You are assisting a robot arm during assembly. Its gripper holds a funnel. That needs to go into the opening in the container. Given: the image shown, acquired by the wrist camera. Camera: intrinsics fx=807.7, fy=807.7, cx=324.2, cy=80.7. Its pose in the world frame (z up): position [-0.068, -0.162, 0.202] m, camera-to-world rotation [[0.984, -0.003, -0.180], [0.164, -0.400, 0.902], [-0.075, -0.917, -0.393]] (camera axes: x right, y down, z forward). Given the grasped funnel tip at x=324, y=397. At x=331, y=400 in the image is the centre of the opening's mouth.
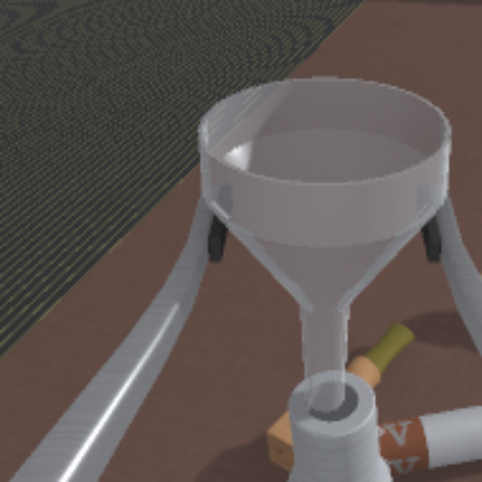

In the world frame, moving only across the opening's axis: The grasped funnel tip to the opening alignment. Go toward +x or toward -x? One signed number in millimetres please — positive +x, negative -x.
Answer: 1

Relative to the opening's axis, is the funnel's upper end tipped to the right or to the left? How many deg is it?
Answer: 4 deg right

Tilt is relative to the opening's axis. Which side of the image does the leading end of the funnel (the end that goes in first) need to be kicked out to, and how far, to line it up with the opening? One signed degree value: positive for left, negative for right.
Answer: -4°

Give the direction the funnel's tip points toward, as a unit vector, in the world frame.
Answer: [-0.07, -0.03, -1.00]

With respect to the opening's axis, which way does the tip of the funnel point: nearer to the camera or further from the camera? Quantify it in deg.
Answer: 1 deg nearer

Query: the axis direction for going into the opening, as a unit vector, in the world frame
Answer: [0.00, 0.00, -1.00]

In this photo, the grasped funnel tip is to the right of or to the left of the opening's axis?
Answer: left

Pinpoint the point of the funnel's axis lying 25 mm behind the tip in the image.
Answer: x=324, y=287

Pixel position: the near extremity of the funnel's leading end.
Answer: x=326, y=411

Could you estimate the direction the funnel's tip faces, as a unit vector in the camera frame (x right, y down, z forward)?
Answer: [0.00, 0.93, 0.37]

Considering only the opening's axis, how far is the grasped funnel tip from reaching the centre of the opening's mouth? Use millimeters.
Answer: 0 mm

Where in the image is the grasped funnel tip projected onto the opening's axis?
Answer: x=331, y=399

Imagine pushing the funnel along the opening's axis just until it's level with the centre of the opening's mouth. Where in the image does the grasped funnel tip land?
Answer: x=324, y=399

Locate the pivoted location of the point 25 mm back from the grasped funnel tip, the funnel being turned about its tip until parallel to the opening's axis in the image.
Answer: x=314, y=289

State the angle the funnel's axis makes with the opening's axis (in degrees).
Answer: 4
